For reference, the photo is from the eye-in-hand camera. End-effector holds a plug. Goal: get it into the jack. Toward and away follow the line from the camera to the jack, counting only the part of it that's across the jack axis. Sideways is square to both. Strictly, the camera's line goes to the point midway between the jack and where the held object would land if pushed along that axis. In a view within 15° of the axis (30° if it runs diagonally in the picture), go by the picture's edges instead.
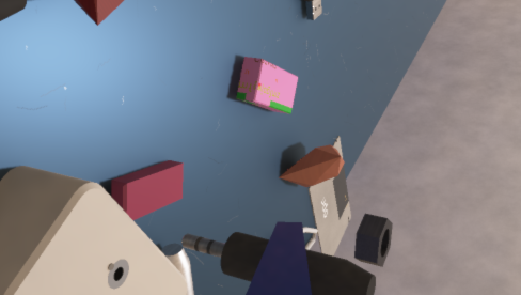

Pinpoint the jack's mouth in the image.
(118,273)
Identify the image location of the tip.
(184,240)
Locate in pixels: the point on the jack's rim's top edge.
(121,266)
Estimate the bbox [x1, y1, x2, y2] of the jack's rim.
[113, 266, 123, 280]
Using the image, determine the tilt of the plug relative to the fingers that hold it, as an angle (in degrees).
66
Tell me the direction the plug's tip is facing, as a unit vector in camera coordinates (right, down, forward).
[-0.92, -0.13, 0.38]
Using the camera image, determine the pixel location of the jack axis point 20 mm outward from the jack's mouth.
(174,291)
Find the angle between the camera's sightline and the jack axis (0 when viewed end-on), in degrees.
53
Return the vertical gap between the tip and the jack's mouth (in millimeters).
30
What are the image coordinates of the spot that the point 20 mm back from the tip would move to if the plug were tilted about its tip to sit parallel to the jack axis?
(254,258)
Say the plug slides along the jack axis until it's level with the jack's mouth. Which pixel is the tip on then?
(94,215)
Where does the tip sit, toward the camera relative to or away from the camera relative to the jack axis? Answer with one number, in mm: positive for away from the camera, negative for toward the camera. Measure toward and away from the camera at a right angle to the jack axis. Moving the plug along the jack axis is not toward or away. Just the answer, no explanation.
-19
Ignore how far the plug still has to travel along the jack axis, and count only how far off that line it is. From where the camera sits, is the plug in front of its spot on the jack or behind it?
in front
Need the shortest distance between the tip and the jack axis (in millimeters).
23
